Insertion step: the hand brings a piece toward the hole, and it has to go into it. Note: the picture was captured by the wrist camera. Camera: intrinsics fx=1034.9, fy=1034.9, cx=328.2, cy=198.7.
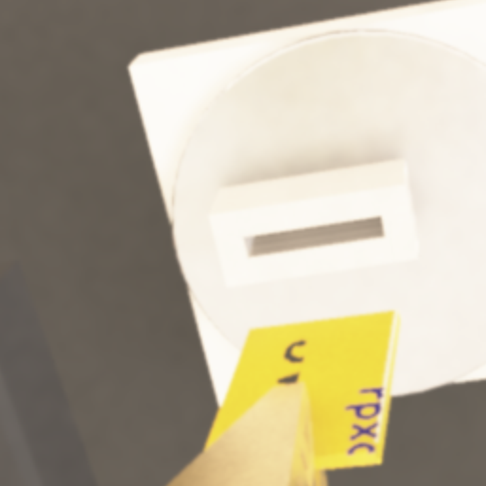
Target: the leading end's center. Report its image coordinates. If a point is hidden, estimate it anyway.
(324, 323)
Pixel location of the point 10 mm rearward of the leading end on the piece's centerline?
(314, 362)
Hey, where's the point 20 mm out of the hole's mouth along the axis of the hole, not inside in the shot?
(305, 285)
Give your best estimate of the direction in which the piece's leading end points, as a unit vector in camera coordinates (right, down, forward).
[0.14, -0.47, 0.87]
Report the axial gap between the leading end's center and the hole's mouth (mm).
34
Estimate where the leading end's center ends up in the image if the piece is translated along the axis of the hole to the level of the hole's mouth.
(335, 233)
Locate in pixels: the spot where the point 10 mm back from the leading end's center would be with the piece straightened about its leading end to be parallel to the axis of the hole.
(320, 357)
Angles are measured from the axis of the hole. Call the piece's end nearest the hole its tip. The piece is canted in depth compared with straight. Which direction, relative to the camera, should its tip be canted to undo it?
Away from the camera
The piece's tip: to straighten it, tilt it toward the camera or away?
Away, by 6.7°.
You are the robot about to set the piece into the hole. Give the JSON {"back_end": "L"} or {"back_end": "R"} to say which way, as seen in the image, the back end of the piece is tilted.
{"back_end": "L"}
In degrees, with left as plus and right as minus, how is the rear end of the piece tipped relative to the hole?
+4.3°
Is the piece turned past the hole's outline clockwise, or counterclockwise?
counterclockwise
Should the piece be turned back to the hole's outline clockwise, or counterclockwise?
clockwise
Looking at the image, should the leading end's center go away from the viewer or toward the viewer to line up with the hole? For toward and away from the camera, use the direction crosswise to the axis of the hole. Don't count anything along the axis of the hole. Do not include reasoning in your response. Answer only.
Away
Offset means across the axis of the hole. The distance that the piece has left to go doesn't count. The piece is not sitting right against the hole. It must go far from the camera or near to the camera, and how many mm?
Far from the camera, by 1 mm.
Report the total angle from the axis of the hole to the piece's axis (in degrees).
8.0
